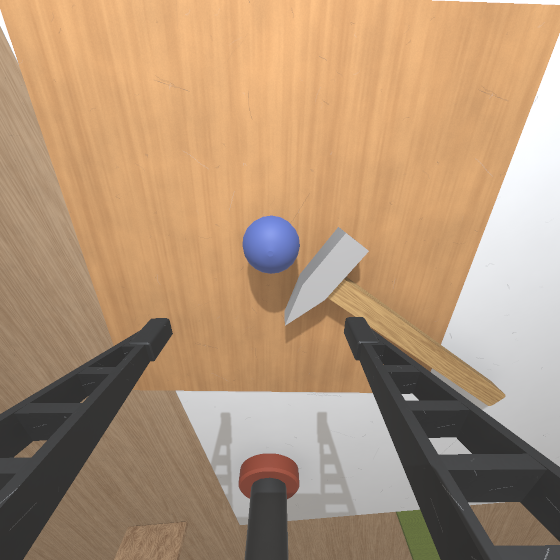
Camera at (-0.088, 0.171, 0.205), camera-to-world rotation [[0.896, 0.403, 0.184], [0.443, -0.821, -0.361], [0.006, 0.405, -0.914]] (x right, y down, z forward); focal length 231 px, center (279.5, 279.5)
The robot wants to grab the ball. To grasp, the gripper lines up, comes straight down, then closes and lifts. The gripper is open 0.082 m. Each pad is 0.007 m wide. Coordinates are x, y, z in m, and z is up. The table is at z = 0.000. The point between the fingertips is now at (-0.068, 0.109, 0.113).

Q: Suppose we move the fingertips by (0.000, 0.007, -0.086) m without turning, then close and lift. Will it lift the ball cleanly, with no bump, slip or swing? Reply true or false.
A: true

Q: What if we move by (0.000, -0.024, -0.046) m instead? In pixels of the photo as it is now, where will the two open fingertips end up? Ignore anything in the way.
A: (190, 313) and (308, 312)

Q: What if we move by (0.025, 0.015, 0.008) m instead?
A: (230, 332) and (415, 331)
